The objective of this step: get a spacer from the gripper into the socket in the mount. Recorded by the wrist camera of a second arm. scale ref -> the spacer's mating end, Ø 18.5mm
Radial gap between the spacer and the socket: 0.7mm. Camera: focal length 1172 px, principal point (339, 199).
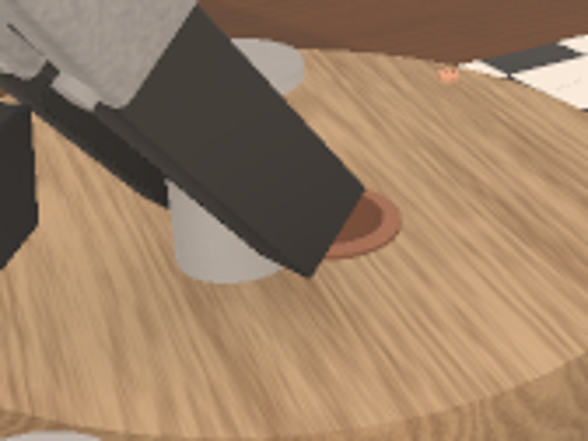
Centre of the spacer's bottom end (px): (235, 253)
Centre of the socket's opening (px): (325, 216)
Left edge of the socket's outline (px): (266, 218)
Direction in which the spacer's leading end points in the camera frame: [0.04, 0.90, 0.44]
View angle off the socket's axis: 62°
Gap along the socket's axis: 1.6 mm
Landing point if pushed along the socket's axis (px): (235, 262)
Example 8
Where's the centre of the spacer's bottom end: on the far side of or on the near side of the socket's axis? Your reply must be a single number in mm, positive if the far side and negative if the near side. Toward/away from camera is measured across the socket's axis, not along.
-14.5
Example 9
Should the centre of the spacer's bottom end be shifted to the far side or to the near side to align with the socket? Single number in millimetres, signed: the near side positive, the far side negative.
-14.5
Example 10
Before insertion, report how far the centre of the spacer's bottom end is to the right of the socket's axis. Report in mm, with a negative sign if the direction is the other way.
-14.7
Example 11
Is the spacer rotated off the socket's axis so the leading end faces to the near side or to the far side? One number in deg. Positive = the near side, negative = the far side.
1
